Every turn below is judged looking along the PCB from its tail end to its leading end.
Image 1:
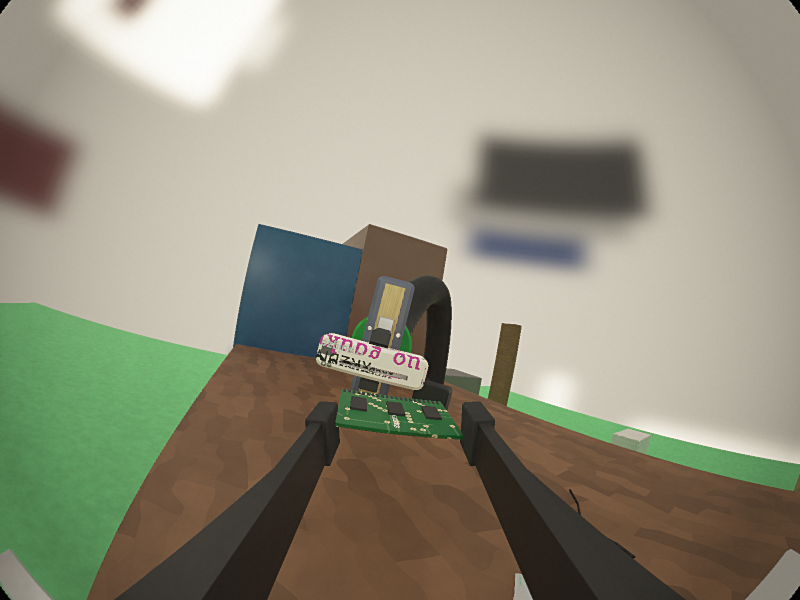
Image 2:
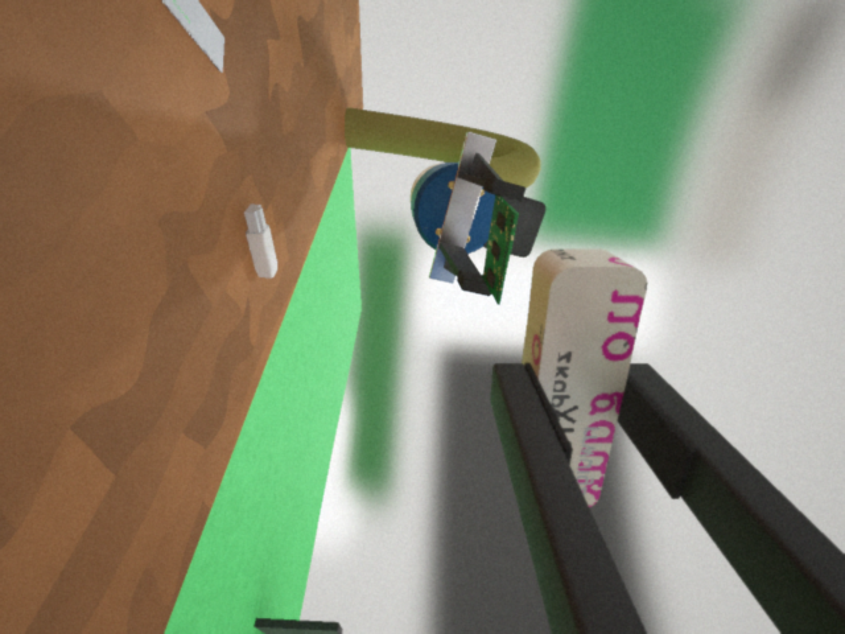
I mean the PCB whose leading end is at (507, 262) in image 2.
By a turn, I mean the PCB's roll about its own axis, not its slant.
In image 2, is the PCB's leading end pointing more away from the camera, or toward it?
Toward
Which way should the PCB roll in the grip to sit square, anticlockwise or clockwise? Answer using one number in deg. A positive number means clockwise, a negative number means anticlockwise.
-10
